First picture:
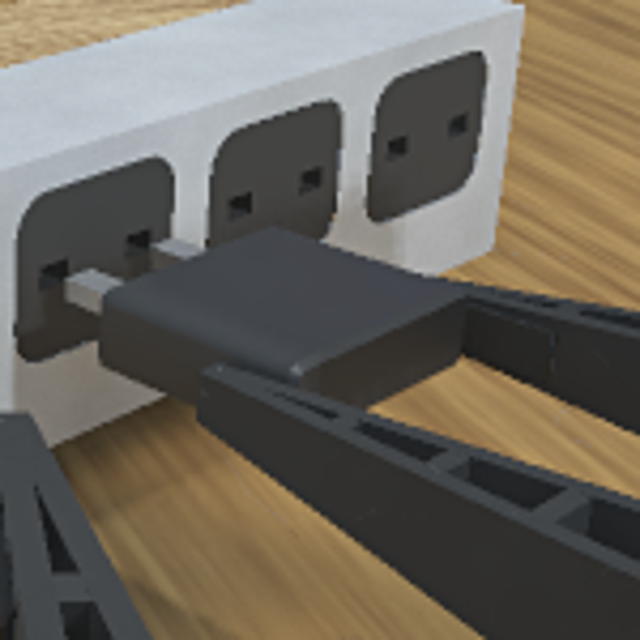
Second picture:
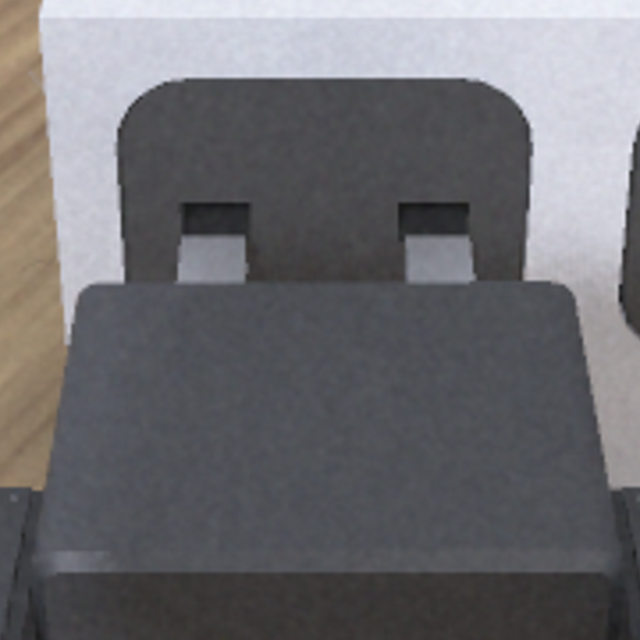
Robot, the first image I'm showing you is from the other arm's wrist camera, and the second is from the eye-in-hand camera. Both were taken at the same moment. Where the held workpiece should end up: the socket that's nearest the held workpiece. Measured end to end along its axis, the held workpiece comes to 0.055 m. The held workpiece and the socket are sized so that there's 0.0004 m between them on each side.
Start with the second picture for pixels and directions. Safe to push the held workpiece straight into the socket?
Yes. It's lined up and straight, so push it straight in.
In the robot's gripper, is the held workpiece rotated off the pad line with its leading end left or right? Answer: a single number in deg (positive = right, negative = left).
0
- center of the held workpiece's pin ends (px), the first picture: (119, 267)
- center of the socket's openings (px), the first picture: (96, 259)
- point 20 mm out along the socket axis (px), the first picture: (182, 292)
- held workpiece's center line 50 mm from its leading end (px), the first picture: (358, 358)
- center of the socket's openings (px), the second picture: (324, 222)
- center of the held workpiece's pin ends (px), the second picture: (325, 250)
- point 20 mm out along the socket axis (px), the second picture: (324, 336)
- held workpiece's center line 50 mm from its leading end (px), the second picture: (327, 591)
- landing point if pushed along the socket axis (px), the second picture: (325, 221)
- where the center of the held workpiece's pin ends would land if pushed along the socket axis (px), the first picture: (96, 258)
